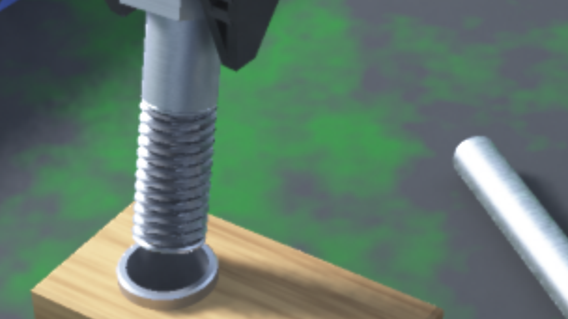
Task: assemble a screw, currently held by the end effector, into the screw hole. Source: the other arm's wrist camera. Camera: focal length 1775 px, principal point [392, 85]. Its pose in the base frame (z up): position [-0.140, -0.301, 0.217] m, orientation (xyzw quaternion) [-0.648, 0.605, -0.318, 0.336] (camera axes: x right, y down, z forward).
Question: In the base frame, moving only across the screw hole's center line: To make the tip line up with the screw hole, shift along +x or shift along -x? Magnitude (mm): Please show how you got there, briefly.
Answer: Move right ≈ -0.6 mm, along [0.22, -0.97, 0.00]
Move to the far side ≈ -1.6 mm, along [0.97, 0.22, 0.00]
x: -0.6 × 0.22 + -1.6 × 0.97 = -1.7 mm
Answer: -x, 1.7 mm
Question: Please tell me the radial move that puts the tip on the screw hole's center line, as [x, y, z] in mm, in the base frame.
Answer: [-1.7, 0.3, 0.0]
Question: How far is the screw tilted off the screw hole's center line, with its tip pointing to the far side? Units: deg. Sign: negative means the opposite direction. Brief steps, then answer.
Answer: Tip at [169, 238]
30 mm back along its center line: [182, 61]
If it were straight, that would be at [155, 82]
The difference has a component of 24.7 px to the far side
At about 3.75 px/mm, that's 24.7 / 3.75 = 6.6 mm
Its top leans asin(6.6 / 30) = 13° that way, so its tip points to the near side
Answer: -13
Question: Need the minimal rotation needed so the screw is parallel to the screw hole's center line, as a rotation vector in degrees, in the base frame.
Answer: [-5, -14, 0]
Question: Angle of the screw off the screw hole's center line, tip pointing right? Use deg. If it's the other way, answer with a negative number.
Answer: -8
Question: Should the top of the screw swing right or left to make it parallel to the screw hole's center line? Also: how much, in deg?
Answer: left, 8°
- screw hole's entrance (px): [167, 264]
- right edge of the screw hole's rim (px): [208, 260]
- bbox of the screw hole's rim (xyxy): [125, 237, 208, 291]
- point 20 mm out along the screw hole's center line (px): [158, 163]
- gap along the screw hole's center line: 3.9 mm
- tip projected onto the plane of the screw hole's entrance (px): [170, 257]
